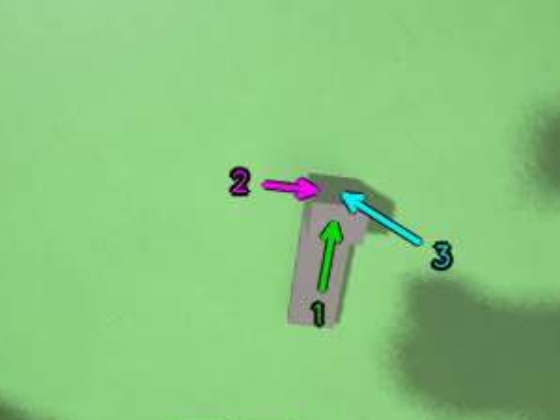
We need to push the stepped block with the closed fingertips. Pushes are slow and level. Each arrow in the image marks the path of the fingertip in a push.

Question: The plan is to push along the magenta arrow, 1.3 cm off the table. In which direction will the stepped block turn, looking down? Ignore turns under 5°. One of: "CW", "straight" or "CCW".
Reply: CW
